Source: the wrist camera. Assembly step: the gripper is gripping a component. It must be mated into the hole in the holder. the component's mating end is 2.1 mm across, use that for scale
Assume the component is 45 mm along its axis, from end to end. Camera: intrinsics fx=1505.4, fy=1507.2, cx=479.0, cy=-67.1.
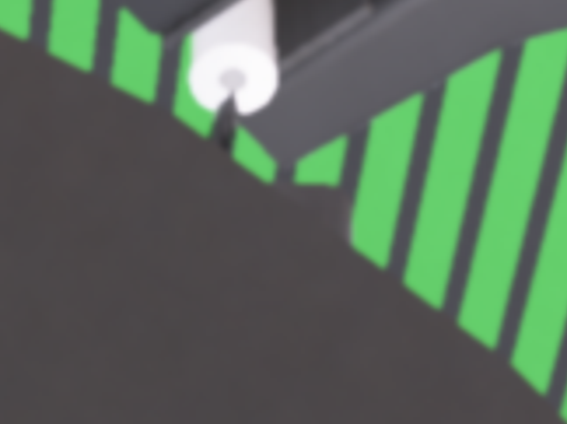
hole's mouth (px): [233, 79]
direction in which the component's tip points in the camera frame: [0.01, -0.43, 0.90]
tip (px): [233, 91]
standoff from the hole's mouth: 1.7 mm

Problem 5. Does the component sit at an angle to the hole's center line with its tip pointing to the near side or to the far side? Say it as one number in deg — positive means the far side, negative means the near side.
4
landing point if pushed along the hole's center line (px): [233, 79]
